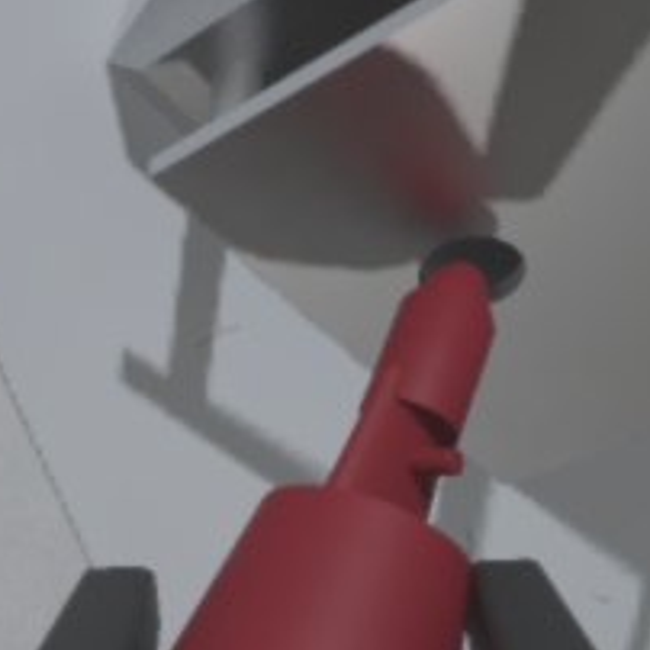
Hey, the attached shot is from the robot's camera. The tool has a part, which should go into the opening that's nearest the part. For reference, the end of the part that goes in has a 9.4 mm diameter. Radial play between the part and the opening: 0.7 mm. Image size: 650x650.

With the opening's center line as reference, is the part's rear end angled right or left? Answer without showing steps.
Left

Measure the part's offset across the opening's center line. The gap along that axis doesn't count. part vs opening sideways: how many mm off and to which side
1 mm, left

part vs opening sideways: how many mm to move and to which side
1 mm, right

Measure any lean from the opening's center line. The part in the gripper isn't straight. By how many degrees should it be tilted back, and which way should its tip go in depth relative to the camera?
3°, tip away from the camera

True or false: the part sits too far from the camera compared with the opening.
False
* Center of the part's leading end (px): [463, 275]
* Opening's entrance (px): [471, 273]
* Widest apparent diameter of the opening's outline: 109 px
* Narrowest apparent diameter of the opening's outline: 71 px
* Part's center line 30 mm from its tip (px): [362, 551]
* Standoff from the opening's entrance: 3 mm
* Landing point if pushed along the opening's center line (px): [460, 249]
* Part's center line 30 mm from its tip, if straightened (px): [494, 552]
